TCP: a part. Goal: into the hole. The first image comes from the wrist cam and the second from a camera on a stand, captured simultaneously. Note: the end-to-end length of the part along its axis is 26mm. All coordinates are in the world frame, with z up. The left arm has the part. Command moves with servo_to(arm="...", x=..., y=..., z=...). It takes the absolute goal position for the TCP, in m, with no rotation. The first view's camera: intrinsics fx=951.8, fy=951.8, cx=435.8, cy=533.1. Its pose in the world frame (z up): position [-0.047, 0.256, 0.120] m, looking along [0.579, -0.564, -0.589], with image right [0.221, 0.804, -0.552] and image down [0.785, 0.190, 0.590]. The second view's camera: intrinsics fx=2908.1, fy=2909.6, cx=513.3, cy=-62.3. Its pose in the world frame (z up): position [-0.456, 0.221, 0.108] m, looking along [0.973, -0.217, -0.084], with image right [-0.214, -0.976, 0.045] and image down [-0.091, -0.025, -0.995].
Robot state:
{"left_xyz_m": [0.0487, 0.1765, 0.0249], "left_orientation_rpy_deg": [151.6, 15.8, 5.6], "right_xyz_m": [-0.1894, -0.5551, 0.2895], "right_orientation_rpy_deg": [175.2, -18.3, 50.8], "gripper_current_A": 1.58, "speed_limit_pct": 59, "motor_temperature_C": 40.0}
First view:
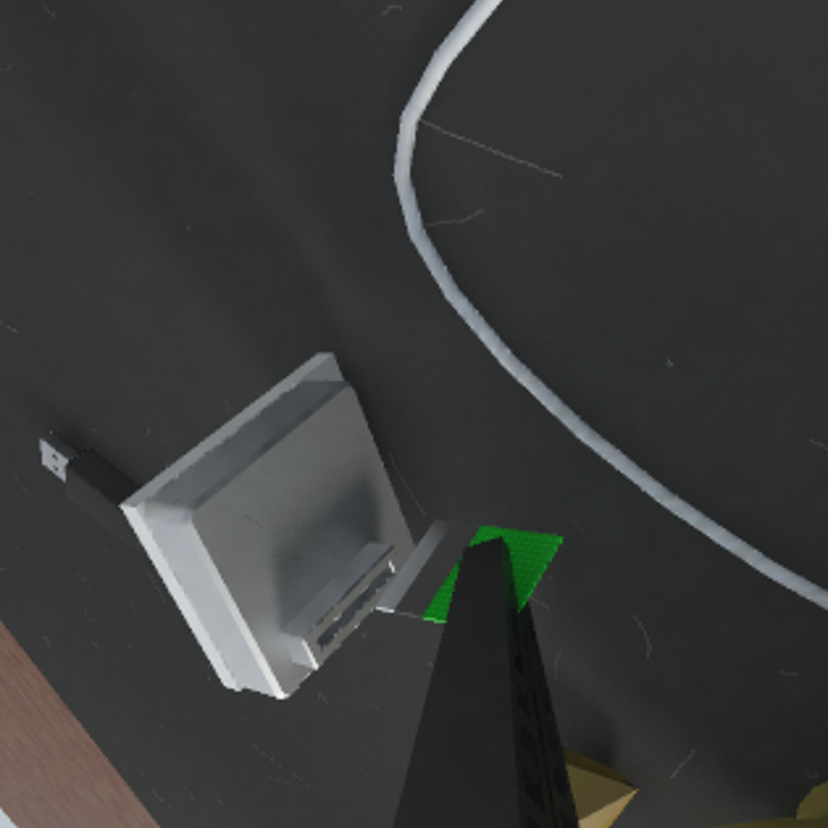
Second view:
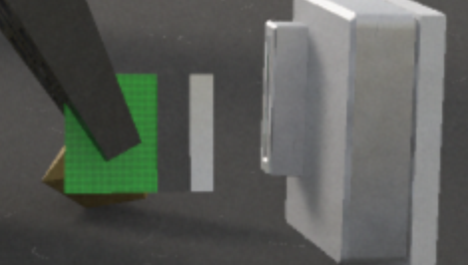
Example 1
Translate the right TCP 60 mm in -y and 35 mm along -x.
servo_to(arm="right", x=-0.2244, y=-0.6151, z=0.2895)
